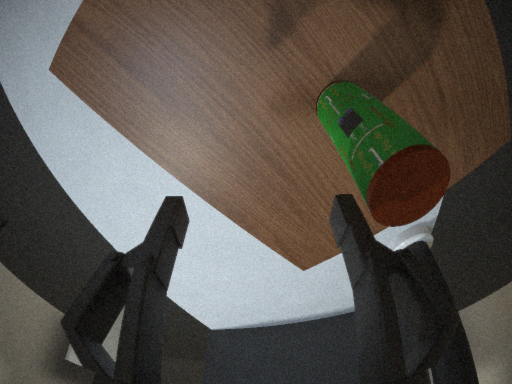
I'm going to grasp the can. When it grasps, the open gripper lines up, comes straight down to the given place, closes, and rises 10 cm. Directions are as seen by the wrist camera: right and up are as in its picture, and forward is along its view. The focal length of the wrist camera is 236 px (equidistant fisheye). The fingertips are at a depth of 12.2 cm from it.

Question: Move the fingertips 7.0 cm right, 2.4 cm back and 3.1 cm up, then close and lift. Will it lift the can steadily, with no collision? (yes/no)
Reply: no

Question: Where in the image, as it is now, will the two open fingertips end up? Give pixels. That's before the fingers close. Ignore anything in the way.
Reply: [329, 141] and [453, 150]

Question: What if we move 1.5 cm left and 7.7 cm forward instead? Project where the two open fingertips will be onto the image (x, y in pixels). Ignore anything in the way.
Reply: [196, 202] and [286, 201]

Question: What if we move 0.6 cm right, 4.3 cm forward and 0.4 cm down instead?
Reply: [211, 209] and [320, 208]
